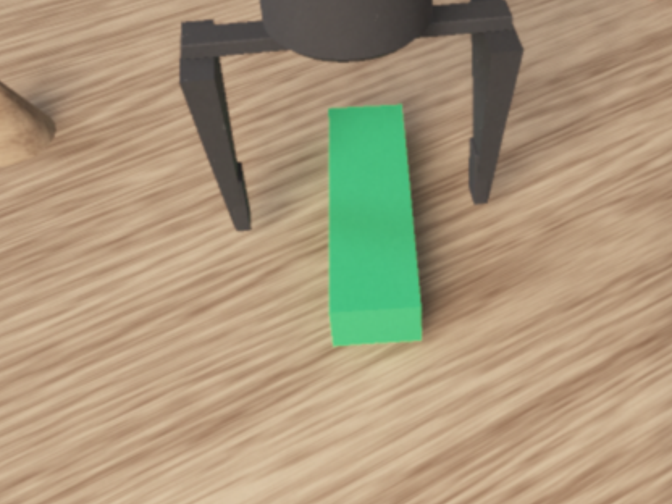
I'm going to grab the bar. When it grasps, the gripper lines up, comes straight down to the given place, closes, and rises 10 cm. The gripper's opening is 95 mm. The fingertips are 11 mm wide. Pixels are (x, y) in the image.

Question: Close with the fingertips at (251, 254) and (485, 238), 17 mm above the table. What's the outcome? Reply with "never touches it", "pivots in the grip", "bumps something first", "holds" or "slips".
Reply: holds
